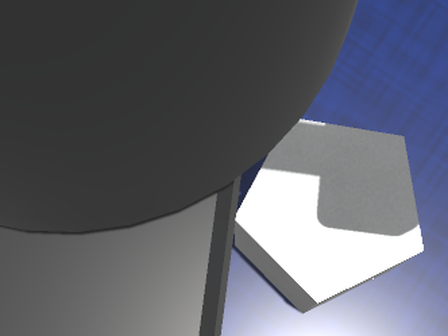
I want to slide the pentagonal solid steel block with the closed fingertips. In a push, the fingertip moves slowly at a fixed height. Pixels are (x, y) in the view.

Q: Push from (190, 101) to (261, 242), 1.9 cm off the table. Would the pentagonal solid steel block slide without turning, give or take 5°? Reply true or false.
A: false

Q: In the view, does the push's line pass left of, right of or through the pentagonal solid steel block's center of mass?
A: Left of it

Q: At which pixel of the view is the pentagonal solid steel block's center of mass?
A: (323, 220)

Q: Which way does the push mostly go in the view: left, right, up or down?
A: down
